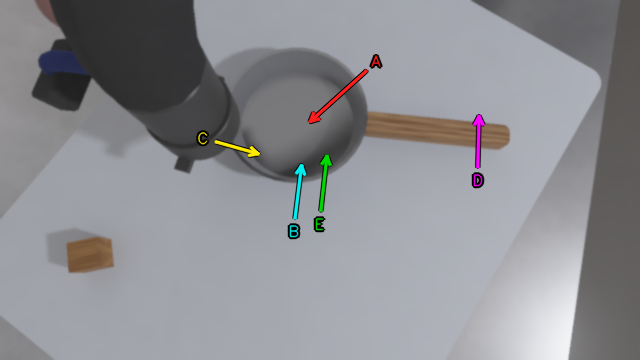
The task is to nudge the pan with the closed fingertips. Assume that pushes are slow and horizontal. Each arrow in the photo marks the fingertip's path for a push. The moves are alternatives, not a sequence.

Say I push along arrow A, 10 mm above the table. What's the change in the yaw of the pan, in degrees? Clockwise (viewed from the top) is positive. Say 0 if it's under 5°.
0

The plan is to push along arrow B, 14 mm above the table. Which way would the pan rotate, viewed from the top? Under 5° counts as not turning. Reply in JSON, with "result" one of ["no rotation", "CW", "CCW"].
{"result": "no rotation"}
